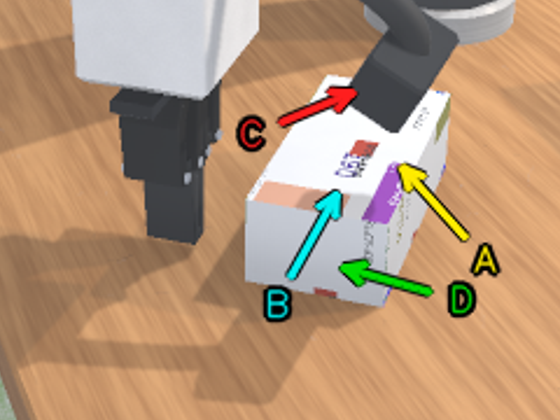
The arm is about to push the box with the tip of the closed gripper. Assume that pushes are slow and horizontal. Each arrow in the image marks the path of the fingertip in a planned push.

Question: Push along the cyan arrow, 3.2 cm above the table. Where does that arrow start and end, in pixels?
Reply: From (291, 275) to (336, 194)

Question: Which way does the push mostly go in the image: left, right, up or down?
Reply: up

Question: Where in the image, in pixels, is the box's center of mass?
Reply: (352, 182)

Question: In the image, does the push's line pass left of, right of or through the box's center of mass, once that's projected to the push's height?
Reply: Through it

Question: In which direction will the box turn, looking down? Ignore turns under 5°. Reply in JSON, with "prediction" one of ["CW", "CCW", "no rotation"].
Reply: {"prediction": "no rotation"}
